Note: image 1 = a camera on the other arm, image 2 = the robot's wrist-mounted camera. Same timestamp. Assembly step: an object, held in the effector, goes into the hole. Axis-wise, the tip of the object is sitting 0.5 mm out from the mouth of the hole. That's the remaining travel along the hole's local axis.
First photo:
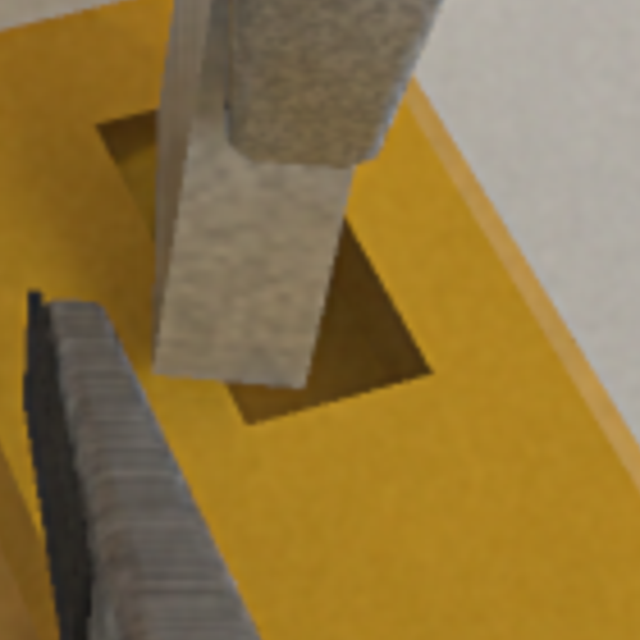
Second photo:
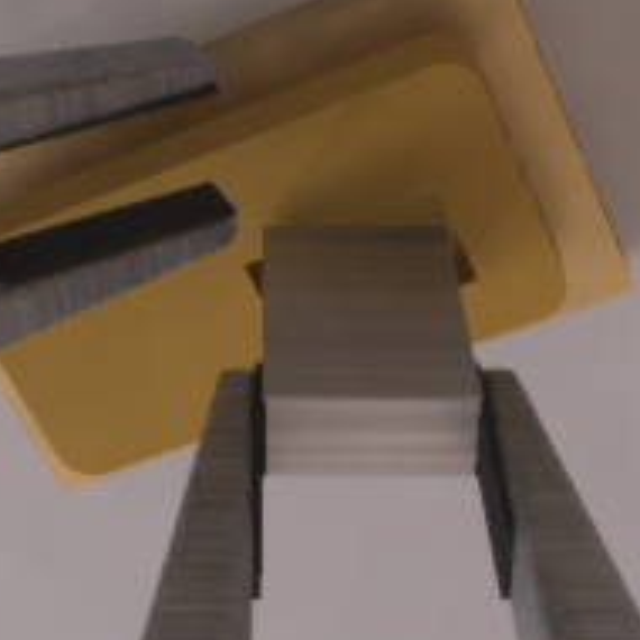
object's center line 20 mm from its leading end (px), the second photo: (363, 355)
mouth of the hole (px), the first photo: (258, 244)
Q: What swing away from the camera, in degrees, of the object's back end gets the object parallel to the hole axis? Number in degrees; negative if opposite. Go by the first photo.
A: -1.2
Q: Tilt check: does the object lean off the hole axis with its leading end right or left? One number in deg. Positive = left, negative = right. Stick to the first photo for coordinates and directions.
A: -1.7
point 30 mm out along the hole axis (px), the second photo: (368, 431)
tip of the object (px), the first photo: (227, 247)
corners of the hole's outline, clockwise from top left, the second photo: (243, 265), (438, 192), (478, 280), (287, 349)
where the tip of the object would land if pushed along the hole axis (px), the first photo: (226, 252)
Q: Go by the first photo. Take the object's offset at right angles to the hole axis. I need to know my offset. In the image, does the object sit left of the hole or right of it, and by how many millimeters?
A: Left of it, 1.8 mm
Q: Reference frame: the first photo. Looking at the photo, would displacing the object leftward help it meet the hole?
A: No
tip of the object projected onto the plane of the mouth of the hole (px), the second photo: (353, 257)
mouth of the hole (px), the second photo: (360, 272)
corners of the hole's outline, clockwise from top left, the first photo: (94, 124), (268, 80), (433, 373), (246, 426)
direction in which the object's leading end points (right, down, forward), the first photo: [0.02, 0.69, 0.72]
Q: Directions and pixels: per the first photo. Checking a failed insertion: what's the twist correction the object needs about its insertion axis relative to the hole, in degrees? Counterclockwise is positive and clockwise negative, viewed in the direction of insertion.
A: 24.3°
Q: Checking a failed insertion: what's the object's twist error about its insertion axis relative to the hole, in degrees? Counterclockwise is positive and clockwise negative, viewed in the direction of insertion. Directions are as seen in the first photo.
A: -24.3°
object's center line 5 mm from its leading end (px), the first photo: (236, 198)
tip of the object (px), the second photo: (353, 260)
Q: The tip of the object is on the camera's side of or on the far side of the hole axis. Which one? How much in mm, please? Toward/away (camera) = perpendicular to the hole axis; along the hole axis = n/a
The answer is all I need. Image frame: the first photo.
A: 1.2 mm to the camera's side
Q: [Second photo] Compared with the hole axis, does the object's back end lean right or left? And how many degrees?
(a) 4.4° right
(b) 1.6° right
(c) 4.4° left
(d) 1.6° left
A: b
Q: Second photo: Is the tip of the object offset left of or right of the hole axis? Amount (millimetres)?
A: 0.7 mm left
